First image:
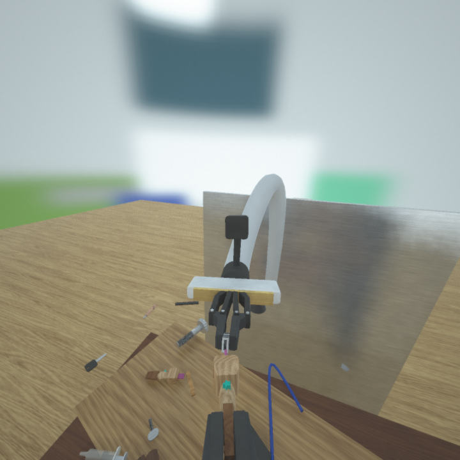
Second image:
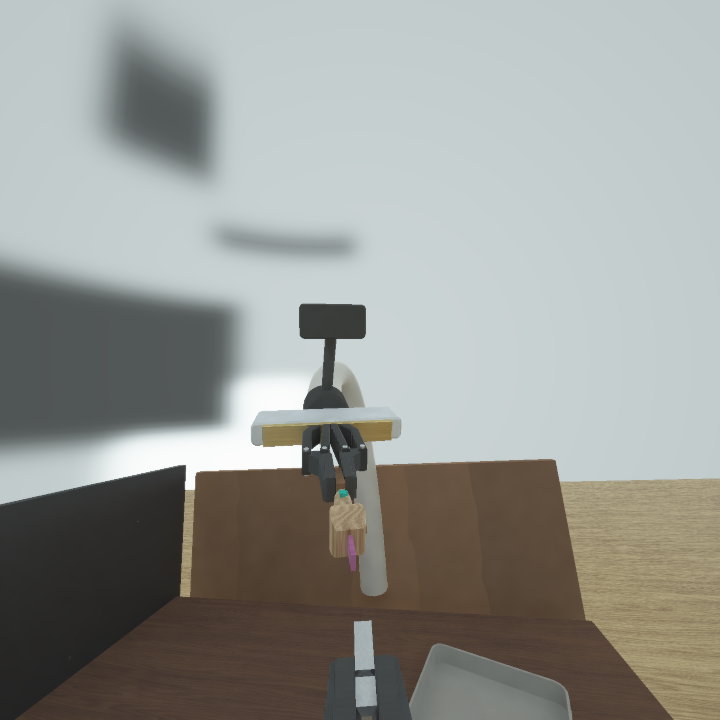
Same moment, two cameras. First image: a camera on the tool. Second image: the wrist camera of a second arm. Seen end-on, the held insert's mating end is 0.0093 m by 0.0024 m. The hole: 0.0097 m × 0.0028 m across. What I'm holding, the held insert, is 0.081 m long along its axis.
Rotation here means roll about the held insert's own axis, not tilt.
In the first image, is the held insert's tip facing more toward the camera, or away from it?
away
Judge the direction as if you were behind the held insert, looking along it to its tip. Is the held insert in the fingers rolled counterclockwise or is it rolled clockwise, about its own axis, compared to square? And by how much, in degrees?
0.0°
